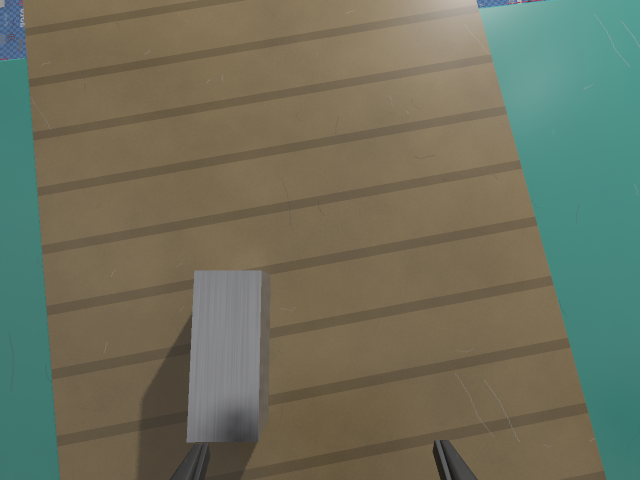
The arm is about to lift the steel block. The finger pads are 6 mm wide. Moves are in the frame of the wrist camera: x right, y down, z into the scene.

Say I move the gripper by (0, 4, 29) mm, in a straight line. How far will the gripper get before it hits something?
About 20 mm

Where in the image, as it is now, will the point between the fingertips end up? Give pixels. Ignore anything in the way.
(321, 418)

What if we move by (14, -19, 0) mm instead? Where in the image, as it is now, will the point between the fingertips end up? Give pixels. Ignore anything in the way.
(366, 385)

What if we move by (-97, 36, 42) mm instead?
(86, 479)

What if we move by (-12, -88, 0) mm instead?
(283, 160)

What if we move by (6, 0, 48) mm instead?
(335, 388)
